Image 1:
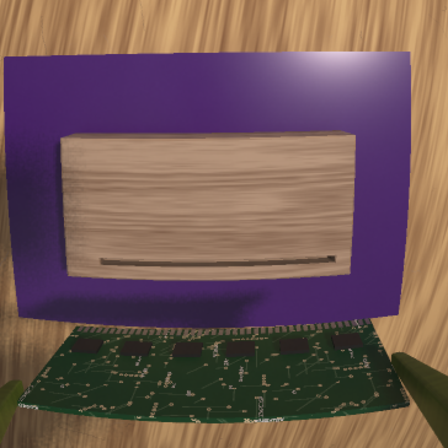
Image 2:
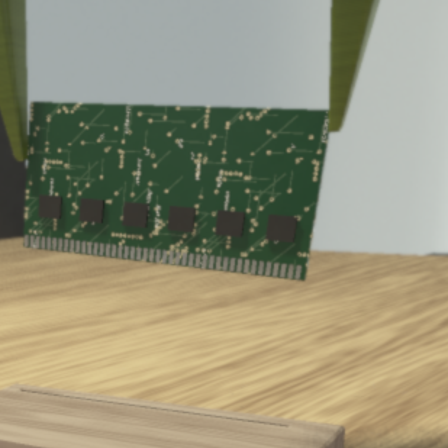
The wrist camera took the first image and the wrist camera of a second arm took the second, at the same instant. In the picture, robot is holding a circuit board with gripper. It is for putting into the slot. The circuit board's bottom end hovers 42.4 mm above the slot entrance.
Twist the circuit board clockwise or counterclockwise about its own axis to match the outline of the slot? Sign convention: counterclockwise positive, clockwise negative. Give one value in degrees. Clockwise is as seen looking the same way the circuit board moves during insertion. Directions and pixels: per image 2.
-3
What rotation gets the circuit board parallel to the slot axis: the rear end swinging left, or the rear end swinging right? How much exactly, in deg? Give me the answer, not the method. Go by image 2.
4 deg left
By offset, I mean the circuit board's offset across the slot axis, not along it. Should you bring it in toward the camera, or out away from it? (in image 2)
In toward the camera
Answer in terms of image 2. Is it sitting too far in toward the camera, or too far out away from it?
Too far out away from it
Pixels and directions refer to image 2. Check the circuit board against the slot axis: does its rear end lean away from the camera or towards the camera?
towards
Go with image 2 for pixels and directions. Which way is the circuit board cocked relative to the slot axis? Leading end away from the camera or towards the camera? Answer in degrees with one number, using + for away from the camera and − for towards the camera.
2
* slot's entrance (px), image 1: (218, 264)
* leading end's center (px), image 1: (219, 331)
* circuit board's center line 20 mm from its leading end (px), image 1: (214, 366)
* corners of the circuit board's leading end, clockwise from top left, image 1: (83, 325), (362, 318), (362, 323), (83, 330)
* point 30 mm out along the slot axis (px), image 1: (219, 297)
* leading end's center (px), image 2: (153, 262)
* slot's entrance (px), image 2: (142, 405)
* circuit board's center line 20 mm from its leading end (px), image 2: (160, 192)
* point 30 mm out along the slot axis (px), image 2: (143, 307)
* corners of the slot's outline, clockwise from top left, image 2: (21, 390), (25, 389), (285, 423), (282, 425)
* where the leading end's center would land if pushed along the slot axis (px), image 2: (150, 401)
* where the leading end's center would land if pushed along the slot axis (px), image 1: (217, 277)
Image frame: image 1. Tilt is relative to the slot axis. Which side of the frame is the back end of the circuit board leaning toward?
Left
